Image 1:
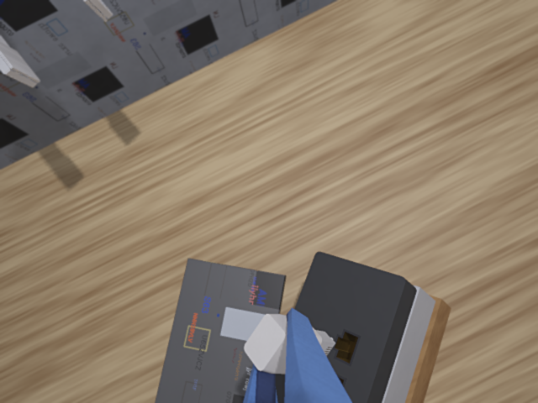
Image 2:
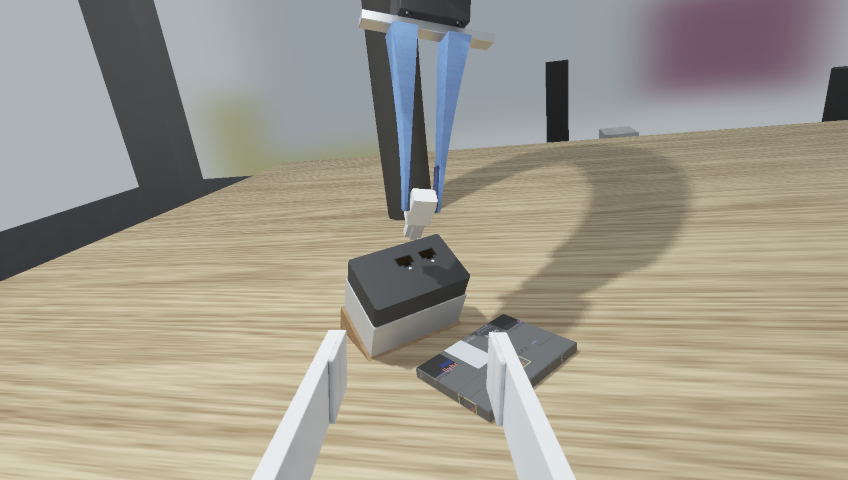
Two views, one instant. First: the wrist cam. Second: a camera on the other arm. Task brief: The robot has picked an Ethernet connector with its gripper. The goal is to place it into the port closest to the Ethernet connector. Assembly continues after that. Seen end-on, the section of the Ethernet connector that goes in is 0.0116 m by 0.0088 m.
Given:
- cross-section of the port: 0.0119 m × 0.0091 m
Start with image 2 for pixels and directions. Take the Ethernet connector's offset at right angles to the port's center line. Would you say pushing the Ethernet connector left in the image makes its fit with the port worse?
No
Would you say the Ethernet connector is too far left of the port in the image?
No
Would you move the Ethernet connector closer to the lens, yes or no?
Yes
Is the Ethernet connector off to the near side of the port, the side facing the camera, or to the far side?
far
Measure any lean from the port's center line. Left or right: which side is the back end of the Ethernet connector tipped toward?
Right
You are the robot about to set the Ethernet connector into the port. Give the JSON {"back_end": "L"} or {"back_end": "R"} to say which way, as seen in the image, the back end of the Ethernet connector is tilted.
{"back_end": "R"}
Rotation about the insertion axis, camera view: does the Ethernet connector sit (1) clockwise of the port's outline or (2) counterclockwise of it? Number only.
1
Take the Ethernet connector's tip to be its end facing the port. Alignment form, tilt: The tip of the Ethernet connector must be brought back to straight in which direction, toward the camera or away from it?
The tip must be brought back 2° toward the camera.
